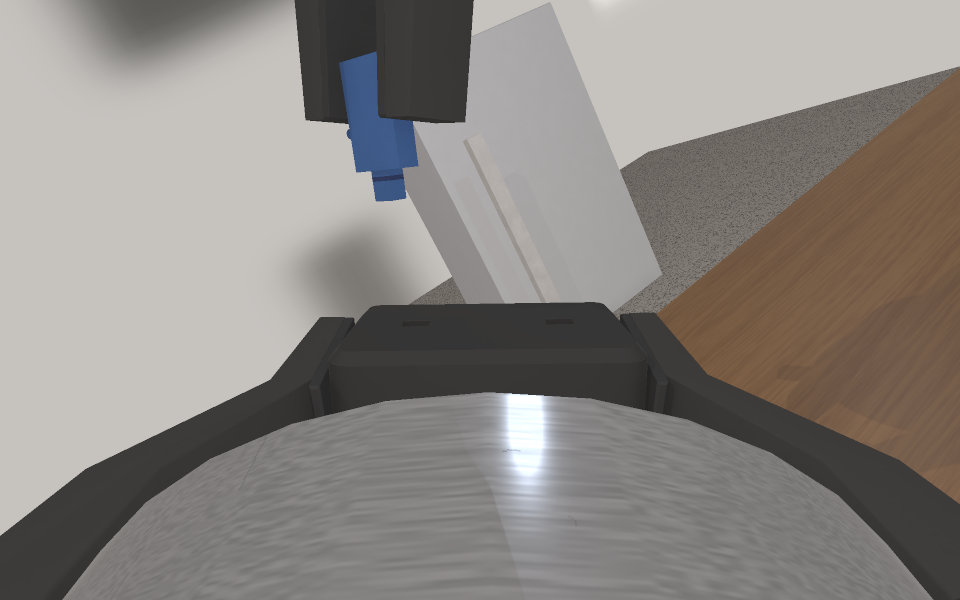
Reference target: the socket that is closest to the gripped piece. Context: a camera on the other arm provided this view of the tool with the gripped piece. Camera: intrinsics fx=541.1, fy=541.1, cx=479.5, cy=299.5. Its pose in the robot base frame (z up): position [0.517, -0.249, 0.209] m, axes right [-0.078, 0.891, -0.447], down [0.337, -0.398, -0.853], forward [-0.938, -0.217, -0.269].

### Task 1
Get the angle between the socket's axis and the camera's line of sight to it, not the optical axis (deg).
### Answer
73 degrees
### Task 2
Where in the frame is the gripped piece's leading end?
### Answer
(391, 200)
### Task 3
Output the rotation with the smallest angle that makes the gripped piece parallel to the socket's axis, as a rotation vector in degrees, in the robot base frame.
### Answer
[-5, -1, 0]
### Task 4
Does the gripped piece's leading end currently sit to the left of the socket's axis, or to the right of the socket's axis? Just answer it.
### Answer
left
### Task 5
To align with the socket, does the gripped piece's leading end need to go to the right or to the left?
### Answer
right
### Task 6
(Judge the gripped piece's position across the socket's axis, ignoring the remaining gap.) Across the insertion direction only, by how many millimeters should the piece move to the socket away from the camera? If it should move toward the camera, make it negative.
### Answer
-1.3 mm
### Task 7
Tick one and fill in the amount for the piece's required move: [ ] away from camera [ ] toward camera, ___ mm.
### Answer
Toward camera, 1.3 mm
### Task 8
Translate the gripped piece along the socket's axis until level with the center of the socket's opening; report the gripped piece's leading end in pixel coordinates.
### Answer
(398, 322)
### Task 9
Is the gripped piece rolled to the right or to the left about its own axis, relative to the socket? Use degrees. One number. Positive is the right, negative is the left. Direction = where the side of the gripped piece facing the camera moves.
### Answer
-38
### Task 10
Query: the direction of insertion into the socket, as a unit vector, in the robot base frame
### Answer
[0.09, -0.42, -0.90]
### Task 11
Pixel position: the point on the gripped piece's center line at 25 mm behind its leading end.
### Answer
(373, 76)
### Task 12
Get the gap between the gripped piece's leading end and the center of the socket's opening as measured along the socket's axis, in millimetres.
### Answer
27.5 mm
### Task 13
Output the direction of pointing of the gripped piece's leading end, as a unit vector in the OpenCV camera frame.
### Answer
[0.10, 0.96, 0.25]
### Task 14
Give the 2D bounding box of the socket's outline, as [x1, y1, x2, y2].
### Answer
[401, 320, 429, 326]
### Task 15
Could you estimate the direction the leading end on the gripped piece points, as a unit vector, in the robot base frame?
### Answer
[0.08, -0.35, -0.93]
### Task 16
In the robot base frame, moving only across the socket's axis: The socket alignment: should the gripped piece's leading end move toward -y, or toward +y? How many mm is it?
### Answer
+y, 3.8 mm
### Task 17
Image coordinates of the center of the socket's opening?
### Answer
(416, 323)
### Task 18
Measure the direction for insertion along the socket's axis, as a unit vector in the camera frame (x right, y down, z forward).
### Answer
[0.02, 0.97, 0.25]
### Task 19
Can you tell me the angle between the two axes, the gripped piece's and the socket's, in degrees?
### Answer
5 degrees
